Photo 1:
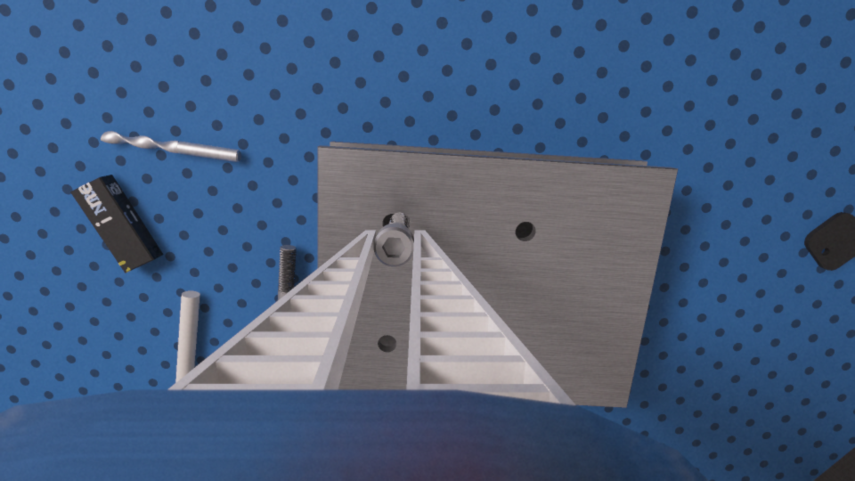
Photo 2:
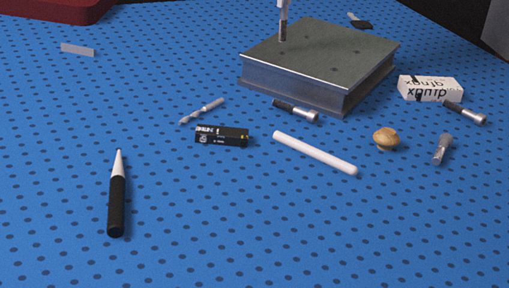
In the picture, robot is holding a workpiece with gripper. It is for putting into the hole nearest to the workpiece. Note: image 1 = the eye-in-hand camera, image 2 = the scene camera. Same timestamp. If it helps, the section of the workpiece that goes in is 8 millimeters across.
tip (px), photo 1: (400, 221)
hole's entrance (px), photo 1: (392, 223)
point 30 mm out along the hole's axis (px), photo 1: (387, 243)
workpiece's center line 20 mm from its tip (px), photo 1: (397, 231)
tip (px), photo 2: (282, 41)
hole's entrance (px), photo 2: (282, 53)
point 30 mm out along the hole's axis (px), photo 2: (286, 24)
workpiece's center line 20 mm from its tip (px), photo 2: (283, 21)
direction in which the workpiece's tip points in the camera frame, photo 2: [-0.05, 0.88, 0.48]
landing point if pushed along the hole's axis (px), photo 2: (280, 51)
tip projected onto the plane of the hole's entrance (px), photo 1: (401, 215)
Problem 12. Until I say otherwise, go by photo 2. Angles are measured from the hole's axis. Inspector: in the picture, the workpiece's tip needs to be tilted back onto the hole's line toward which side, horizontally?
Left
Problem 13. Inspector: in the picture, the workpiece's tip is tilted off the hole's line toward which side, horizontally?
Right
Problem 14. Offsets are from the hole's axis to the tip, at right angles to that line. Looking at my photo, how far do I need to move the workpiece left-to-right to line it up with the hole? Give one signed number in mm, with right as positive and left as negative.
+1.9 mm
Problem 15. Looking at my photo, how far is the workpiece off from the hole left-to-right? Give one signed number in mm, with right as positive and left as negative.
-1.9 mm
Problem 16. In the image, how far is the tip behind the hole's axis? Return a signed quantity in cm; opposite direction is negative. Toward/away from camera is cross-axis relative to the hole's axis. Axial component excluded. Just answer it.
0.46
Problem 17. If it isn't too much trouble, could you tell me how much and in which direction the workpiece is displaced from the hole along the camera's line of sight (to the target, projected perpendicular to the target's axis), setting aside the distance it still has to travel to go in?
4.6 mm away from the camera
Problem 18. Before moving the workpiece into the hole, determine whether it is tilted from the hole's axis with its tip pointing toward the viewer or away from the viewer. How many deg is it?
1° toward
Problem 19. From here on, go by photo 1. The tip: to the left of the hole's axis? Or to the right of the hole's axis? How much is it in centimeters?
0.36 cm right
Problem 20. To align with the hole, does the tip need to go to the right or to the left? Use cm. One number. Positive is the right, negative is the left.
-0.36
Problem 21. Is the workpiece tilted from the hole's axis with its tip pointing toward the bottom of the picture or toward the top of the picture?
down
